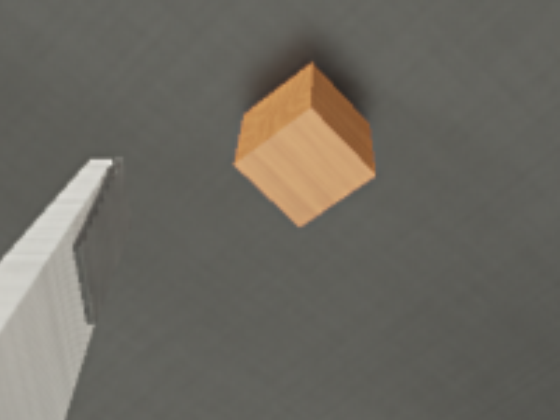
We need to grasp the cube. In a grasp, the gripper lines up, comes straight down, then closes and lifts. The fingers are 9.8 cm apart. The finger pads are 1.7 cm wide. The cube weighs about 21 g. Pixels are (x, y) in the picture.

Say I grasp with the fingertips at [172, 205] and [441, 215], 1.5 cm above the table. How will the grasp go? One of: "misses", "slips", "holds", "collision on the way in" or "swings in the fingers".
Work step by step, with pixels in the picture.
Way in: clear.
The fingers overlap it by 1.7 cm from their tips.
They meet a corner or a slope.
That's too steep for friction to hold.
Answer: slips
